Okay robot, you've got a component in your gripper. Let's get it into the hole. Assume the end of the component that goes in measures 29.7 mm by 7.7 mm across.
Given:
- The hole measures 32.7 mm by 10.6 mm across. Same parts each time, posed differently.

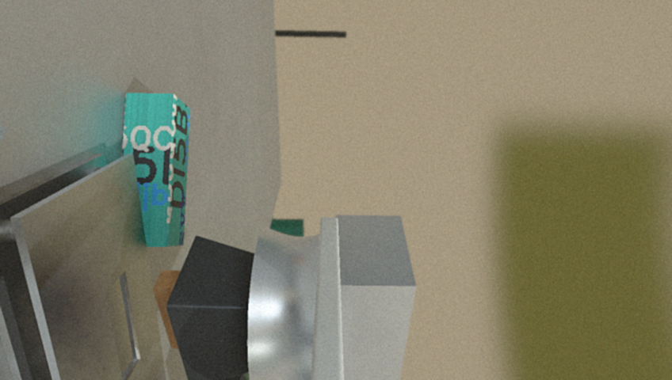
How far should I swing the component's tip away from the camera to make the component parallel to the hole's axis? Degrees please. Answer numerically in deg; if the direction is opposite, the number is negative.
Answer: 0
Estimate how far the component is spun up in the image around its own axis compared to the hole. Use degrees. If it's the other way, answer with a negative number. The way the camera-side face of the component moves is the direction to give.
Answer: -14
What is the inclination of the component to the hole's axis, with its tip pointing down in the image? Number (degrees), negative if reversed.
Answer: 0
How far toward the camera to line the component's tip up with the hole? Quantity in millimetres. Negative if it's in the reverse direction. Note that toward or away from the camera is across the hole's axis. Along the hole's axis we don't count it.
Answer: 7.1
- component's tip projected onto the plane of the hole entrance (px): (137, 310)

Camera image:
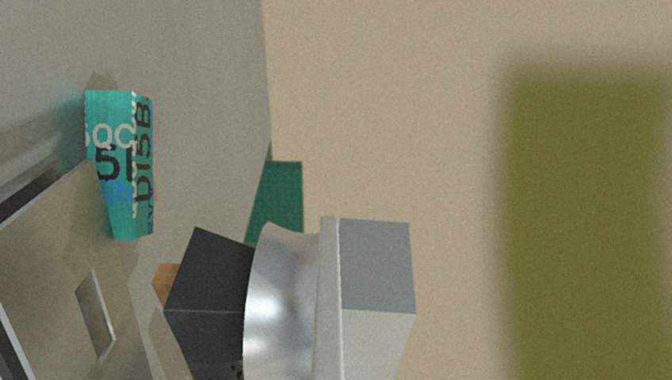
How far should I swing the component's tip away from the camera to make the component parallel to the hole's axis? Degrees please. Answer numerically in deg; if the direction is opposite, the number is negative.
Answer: 0
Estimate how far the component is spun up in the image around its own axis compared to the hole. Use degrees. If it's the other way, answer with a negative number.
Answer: -17
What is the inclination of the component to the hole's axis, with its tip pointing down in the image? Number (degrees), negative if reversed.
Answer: -4
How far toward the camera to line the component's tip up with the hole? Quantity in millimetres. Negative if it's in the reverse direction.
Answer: -6.5
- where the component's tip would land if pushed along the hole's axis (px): (90, 297)

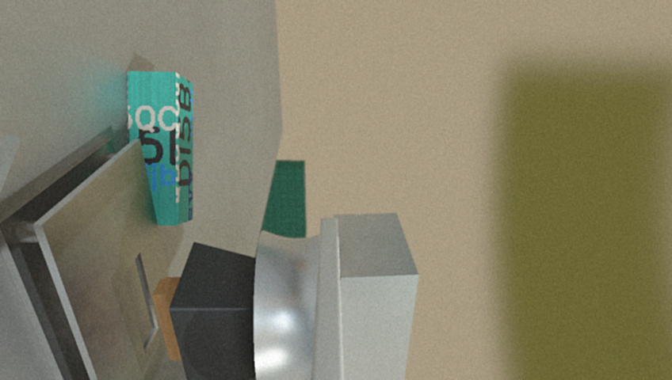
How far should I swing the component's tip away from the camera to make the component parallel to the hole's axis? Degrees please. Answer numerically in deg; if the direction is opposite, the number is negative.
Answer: 2
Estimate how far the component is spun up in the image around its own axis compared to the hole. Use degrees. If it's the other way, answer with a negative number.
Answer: -2
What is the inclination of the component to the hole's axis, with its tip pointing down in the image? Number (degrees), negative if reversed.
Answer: 3
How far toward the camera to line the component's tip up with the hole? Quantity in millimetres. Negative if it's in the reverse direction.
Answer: -2.1
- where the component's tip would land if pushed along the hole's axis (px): (138, 320)
